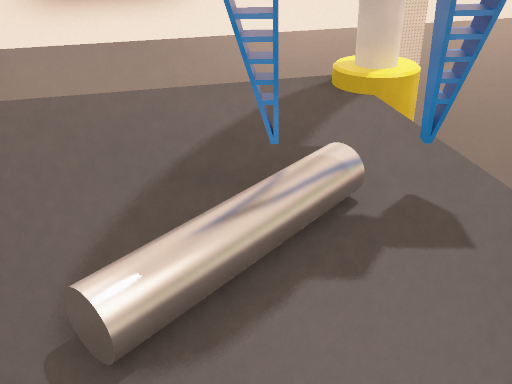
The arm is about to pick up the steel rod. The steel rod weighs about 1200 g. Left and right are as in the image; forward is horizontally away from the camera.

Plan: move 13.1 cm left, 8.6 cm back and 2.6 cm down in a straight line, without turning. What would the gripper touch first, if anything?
The steel rod
